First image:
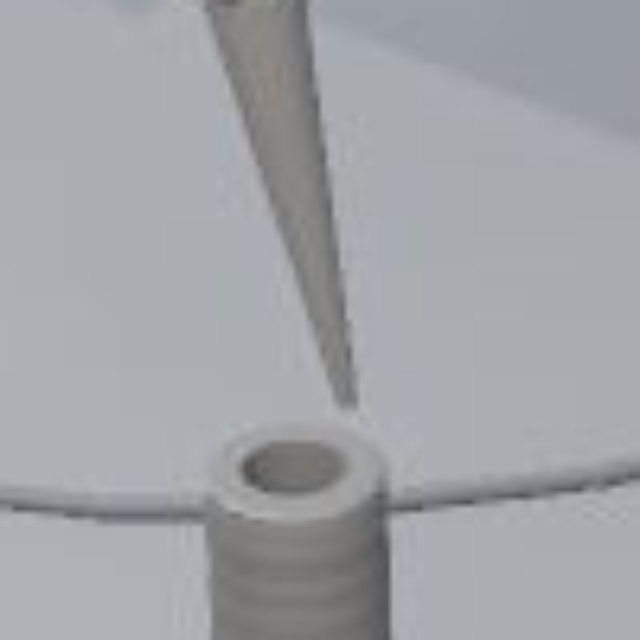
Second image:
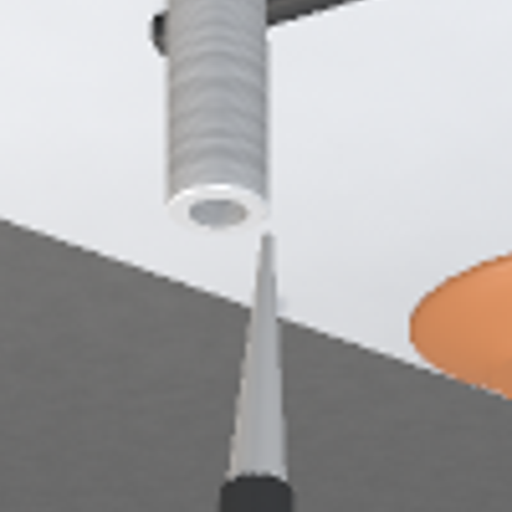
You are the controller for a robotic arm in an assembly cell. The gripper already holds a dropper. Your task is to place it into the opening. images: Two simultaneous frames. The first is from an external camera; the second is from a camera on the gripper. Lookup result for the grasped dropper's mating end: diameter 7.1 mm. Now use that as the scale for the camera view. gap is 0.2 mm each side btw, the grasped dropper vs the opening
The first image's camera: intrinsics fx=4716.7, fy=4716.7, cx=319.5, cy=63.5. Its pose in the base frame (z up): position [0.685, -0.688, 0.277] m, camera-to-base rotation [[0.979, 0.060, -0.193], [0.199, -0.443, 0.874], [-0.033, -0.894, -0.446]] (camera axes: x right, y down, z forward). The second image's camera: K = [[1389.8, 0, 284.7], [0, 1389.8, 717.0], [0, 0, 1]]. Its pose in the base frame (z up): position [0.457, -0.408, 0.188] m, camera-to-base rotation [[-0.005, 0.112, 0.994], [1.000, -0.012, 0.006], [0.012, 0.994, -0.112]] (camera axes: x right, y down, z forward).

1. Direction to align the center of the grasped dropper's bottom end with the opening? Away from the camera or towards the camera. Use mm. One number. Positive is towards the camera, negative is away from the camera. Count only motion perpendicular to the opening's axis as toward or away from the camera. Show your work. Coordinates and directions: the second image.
The second image: leading end at [267, 236], opening at [218, 213]
The first image: leading end at [348, 403], opening at [294, 467]
Let g be the gap along the axis, d the offset away from the second image's camera, and s the offset to the right in the second image
s ≈ 6.2 mm
In the second image it looks 2.7 mm out along the axis: 0.9 g + 0.44 d - 0.01 s = 2.7
In the first image it looks 3.9 mm across the axis (right is positive): 0.97 d + 0.25 s = 3.9
Solving: g = 1.9 mm, d = 2.4 mm
Answer: 2.4
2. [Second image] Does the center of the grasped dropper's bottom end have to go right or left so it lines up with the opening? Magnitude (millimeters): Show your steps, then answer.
Leading end at [267, 236], opening at [218, 213]
Gap along the axis ≈ 1.8 mm
Pushed straight in, it lands at [267, 222]
Its miss has a component of 49.2 px right
Scale that way ≈ 7.97 px/mm
Offset = 49.2 / 7.97 = 6.2 mm
Answer: left, 6.2 mm
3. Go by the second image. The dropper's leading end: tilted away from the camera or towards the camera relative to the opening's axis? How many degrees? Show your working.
If it were straight, the dropper would be seen about 64° from end-on
It's seen about 55° from end-on
Its back end leans 64 - 55 = 9° towards the camera, so its leading end points away from the camera
Answer: away, 9°
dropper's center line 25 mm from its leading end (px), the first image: [277, 95]
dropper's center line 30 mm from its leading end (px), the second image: [258, 453]
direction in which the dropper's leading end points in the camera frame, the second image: [0.03, -0.96, 0.27]
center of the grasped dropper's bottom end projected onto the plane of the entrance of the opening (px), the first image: [348, 425]
